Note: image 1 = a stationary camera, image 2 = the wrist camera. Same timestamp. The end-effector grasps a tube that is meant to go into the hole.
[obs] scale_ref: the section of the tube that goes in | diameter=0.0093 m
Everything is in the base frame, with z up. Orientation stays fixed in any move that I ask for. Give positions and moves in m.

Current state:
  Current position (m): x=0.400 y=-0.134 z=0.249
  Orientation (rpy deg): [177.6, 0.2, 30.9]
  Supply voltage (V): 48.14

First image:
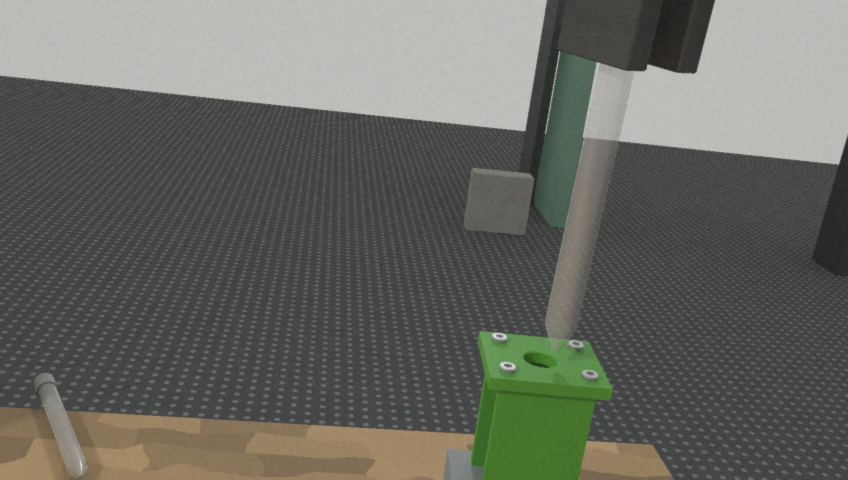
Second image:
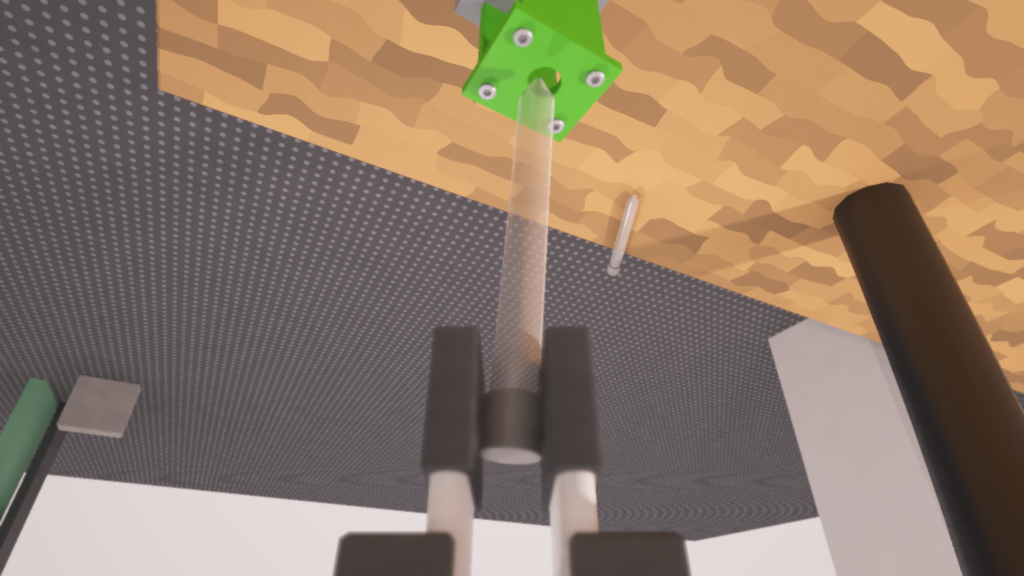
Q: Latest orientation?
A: [177.6, 0.2, 30.9]
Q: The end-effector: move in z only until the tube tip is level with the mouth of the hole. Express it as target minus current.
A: x=0.000 y=0.000 z=-0.004
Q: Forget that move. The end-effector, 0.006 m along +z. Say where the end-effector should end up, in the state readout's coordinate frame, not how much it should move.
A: x=0.400 y=-0.134 z=0.255
